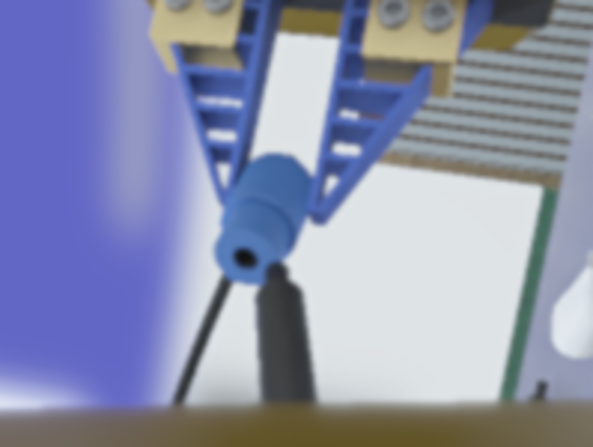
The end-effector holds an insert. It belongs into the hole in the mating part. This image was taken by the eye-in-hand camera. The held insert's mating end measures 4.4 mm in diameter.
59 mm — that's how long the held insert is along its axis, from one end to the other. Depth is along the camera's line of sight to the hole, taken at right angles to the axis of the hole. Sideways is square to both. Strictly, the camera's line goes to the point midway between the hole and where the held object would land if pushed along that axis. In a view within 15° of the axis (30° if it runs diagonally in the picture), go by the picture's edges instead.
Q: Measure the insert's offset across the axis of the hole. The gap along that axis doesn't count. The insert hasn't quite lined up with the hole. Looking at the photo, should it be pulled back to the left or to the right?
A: It should be pulled back to the left.

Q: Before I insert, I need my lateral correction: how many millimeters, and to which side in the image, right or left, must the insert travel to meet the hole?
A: 5.7 mm, left

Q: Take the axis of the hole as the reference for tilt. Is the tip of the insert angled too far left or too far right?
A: Too far left

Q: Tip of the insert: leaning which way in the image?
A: Left
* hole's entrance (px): (245, 258)
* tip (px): (277, 271)
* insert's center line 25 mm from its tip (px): (286, 378)
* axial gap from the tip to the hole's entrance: 1.6 mm
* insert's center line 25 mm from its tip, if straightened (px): (233, 373)
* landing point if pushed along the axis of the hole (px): (279, 265)
